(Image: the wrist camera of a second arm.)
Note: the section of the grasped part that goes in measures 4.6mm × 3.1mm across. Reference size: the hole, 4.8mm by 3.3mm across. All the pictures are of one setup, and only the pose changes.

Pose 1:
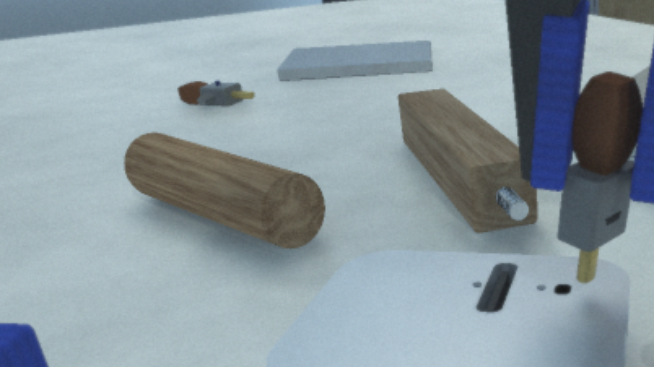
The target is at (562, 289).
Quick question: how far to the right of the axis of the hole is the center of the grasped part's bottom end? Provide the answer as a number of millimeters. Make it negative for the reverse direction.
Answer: 4.9
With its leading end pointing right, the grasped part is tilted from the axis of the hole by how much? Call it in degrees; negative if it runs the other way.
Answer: -6
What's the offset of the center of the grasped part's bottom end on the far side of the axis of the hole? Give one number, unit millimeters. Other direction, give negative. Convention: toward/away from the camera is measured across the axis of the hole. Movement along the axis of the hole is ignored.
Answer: -2.9
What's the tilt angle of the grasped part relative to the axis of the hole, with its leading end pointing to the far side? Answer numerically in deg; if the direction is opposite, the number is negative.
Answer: 4
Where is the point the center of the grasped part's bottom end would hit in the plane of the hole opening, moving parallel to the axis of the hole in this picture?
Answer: (585, 295)

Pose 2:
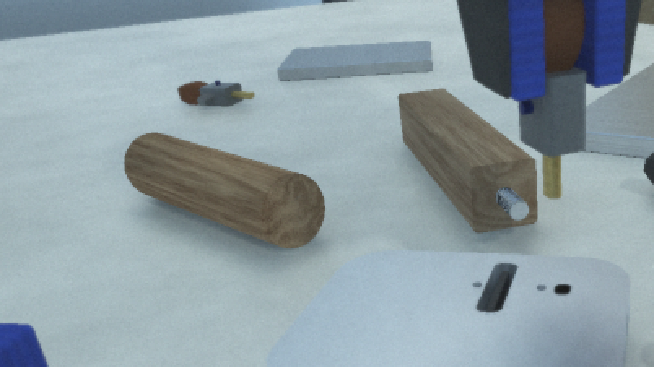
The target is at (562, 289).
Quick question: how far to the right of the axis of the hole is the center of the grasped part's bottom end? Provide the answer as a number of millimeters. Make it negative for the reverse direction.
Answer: -1.9
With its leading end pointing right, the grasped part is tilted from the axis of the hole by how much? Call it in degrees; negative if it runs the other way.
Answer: 0
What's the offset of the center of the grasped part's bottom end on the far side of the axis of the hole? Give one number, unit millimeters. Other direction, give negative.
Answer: 2.8
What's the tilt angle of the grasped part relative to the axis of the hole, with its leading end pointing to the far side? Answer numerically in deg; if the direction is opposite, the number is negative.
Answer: 0
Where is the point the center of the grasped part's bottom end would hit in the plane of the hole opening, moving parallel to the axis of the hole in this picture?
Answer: (553, 283)

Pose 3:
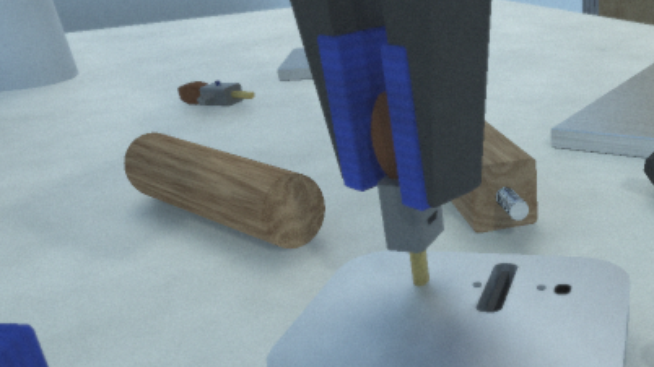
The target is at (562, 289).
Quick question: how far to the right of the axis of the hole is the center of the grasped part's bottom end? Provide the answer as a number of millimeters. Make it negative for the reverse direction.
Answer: -31.1
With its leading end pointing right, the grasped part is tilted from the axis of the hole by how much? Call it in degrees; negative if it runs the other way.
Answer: 0
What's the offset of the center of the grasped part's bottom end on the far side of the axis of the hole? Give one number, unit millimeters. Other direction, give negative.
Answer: 7.6
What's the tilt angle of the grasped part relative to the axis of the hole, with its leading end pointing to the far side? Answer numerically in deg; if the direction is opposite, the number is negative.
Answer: 0
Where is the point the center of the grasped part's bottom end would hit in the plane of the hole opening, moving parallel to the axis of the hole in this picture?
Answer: (421, 282)

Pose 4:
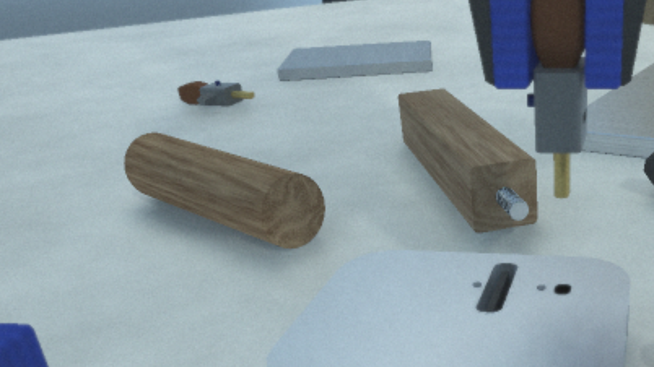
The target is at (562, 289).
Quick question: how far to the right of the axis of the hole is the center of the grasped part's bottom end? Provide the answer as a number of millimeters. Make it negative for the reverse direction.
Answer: 0.0
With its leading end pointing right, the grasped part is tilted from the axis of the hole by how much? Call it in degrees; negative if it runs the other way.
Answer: 0
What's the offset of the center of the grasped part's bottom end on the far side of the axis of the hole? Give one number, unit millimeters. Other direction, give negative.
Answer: 0.0
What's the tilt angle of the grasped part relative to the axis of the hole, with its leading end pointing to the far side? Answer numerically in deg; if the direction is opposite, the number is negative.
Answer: 0
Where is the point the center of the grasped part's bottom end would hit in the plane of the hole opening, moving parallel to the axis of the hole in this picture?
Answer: (562, 289)

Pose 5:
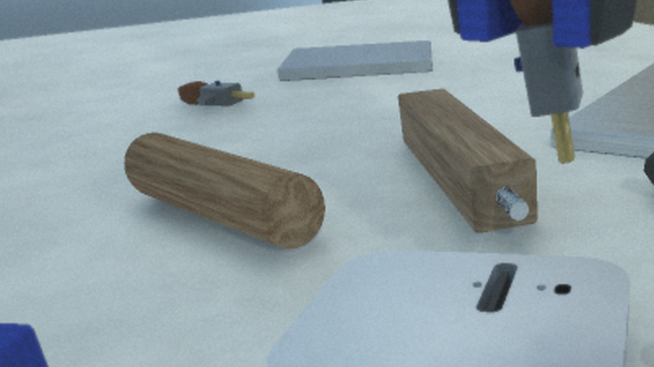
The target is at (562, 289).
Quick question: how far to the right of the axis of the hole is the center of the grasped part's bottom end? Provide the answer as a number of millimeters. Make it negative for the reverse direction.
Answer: 1.0
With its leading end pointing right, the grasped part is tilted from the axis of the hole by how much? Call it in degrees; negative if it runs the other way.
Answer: 9
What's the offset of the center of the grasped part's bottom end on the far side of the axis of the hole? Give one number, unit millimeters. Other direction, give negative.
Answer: -3.3
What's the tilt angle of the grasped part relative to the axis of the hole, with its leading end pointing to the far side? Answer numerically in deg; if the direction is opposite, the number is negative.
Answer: -1
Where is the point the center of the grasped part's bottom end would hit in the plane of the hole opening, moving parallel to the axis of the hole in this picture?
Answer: (567, 296)

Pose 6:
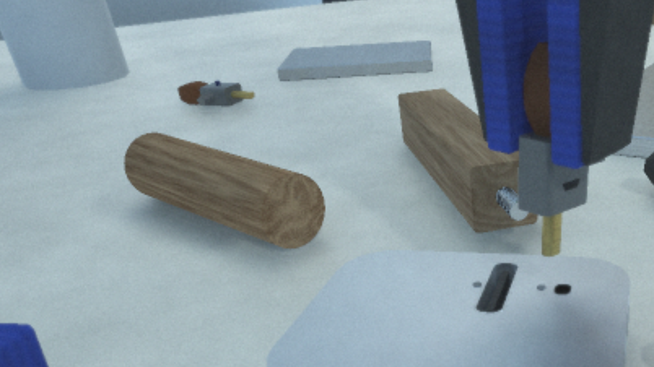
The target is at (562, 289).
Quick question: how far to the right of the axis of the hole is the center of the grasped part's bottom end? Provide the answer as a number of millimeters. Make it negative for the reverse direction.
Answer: -2.5
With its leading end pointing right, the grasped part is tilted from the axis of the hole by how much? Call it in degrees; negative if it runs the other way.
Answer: -3
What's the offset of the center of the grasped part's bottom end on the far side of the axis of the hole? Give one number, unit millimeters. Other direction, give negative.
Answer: 0.3
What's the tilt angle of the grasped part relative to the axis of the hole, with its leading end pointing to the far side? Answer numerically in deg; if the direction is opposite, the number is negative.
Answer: -4
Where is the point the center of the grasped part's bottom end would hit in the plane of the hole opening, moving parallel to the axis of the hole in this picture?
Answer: (551, 288)
